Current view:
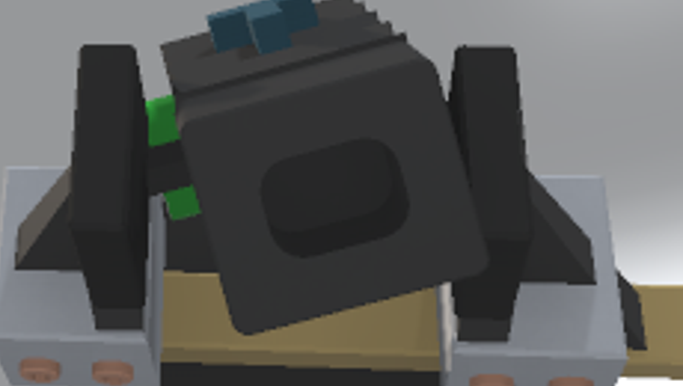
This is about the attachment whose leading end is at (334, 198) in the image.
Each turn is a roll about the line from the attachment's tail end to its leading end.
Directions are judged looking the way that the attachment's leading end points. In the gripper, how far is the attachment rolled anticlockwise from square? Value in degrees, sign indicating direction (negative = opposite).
-15

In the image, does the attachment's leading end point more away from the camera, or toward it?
Toward

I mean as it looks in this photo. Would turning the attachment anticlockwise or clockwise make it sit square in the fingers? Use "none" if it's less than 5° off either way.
Clockwise
